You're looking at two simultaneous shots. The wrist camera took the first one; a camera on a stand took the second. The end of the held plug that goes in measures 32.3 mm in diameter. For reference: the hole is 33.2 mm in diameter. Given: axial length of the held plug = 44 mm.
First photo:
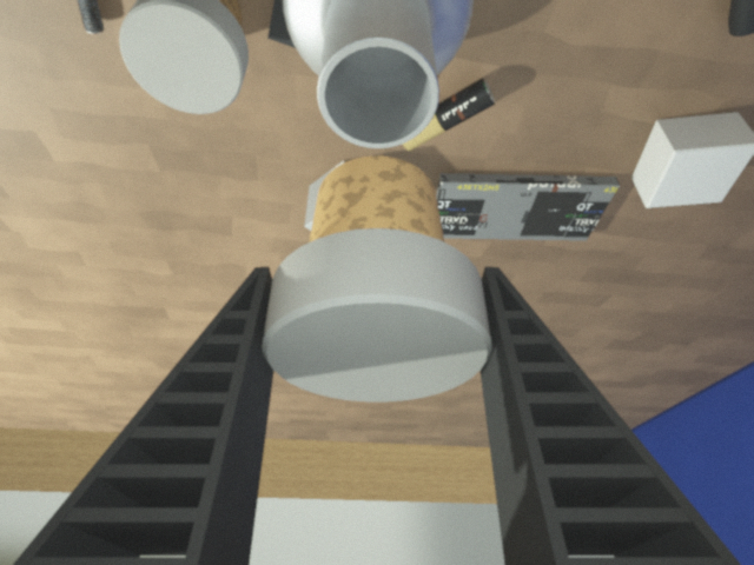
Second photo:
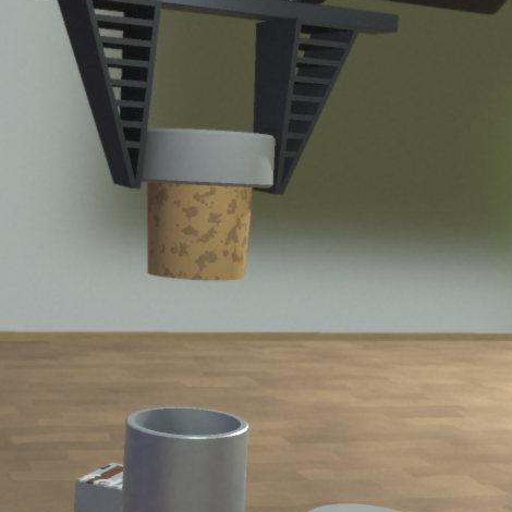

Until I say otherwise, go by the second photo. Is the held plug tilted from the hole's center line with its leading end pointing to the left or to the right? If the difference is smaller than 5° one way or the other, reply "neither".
neither

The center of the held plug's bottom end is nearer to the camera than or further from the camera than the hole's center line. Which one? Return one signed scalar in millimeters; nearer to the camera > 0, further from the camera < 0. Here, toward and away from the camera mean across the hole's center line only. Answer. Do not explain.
0

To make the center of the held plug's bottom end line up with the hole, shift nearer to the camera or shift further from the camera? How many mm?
0 mm
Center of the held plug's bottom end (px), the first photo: (376, 203)
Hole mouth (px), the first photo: (378, 99)
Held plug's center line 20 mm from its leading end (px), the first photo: (376, 265)
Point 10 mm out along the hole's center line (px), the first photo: (378, 119)
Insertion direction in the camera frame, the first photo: [0.00, -0.81, 0.58]
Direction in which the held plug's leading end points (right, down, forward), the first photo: [0.00, -0.81, 0.58]
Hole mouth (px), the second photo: (187, 421)
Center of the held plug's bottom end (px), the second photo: (195, 274)
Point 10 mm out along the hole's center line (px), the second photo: (188, 388)
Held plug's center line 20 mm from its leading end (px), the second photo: (199, 210)
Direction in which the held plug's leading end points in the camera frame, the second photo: [-0.05, 1.00, -0.05]
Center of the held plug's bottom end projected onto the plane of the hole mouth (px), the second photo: (188, 420)
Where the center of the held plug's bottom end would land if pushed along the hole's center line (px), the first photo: (376, 100)
